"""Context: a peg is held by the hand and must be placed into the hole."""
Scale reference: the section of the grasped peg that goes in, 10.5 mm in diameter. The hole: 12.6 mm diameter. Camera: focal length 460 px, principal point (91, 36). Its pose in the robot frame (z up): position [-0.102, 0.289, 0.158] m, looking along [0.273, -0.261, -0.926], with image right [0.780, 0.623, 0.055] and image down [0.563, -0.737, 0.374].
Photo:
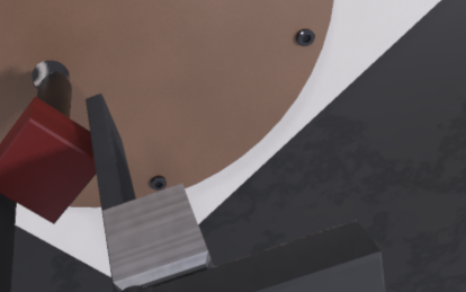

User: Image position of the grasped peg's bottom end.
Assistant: (56, 81)
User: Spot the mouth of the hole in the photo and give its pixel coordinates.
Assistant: (50, 77)
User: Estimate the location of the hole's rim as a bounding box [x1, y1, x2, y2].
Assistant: [31, 60, 69, 94]
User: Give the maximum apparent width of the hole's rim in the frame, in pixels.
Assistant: 38
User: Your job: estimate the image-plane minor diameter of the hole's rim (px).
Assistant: 34
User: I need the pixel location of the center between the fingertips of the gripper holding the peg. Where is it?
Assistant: (50, 137)
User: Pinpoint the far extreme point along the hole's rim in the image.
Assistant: (49, 94)
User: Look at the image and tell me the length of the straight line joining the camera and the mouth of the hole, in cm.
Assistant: 15.4 cm
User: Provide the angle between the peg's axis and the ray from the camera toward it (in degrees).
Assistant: 23
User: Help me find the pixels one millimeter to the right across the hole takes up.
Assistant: 3.0
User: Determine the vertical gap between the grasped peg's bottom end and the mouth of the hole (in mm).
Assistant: 1
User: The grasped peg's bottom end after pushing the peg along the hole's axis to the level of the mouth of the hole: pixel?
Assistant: (56, 79)
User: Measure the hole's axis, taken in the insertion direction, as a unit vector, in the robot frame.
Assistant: [0.00, 0.00, -1.00]
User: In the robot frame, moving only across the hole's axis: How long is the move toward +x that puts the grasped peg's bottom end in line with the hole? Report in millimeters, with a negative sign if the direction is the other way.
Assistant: -2
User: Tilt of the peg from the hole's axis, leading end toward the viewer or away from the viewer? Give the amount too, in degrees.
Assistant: 4 deg away
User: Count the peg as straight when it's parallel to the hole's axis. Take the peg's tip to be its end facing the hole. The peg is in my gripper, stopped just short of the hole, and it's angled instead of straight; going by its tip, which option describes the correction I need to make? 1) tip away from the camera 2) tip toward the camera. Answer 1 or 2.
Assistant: 2
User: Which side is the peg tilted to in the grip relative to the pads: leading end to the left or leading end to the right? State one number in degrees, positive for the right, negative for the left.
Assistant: 2
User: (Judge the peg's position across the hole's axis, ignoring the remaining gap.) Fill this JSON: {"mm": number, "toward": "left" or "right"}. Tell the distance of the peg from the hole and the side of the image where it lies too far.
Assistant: {"mm": 2, "toward": "right"}
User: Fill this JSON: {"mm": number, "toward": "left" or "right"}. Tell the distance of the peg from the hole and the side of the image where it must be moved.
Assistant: {"mm": 2, "toward": "left"}
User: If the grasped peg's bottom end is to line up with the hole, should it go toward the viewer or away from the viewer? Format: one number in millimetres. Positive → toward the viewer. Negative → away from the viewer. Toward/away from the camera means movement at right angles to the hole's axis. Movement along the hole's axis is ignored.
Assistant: 1
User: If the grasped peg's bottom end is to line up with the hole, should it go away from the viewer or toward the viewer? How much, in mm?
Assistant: 1 mm toward
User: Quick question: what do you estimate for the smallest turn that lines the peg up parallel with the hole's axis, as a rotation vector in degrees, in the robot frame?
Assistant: [2, 5, 0]
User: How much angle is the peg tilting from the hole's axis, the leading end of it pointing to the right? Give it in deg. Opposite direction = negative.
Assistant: 3
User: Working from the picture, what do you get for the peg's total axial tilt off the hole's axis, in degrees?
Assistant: 5
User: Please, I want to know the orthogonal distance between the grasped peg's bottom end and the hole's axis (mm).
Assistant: 2
